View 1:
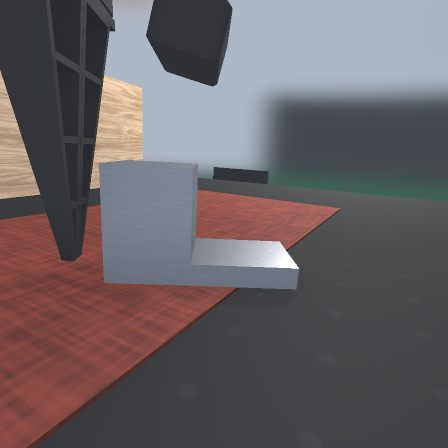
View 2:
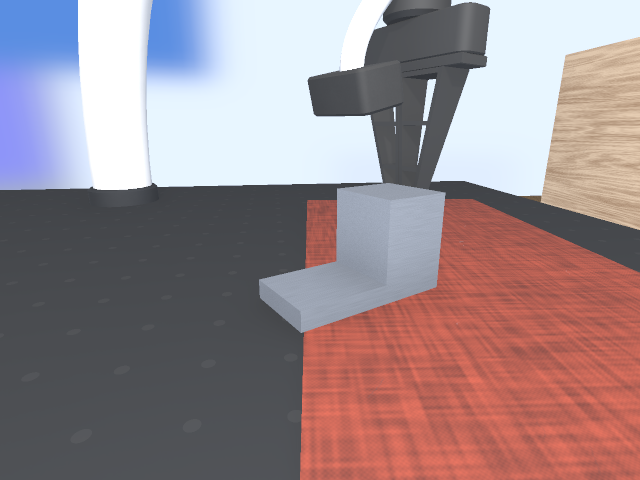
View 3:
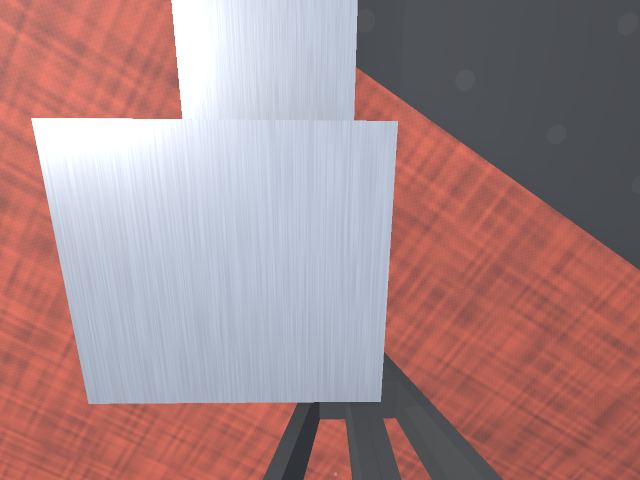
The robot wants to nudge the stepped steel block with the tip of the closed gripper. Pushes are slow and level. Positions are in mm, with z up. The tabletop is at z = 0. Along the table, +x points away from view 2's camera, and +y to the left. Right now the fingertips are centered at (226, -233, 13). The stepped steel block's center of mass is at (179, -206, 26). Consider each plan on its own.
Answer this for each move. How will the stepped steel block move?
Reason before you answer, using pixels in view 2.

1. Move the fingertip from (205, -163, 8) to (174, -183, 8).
Center of mass: (374, 248)
Path: (310, 260) to (340, 276)
Looking along the push, its line passes 21 mm right of the center of mass.
Pushing on the right turns it counterclockwise.
Answer: It slides, and turns counterclockwise by about 20° (seen from above).

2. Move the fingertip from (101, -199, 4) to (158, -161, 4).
Center of mass: (374, 248)
Path: (381, 345) to (304, 293)
Looking along the push, its line passes 49 mm left of the center of mass.
Pushing on the left turns it clockwise.
Answer: It slides, and turns clockwise by about 30° (seen from above).

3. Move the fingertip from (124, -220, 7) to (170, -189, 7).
Center of mass: (374, 248)
Path: (415, 315) to (349, 280)
Looking along the push, its line passes 19 mm left of the center of mass.
Pushing on the left turns it clockwise.
Answer: It slides, and turns clockwise by about 45° (seen from above).
